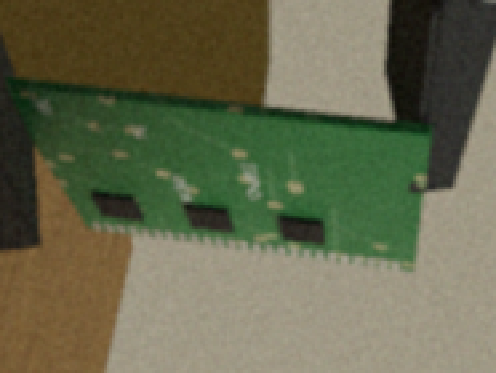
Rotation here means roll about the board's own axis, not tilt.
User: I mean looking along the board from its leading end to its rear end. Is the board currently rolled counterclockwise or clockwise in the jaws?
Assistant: Counterclockwise
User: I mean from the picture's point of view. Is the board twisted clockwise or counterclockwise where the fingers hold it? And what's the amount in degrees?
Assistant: Clockwise, 18°
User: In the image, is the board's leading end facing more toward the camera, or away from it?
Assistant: Away
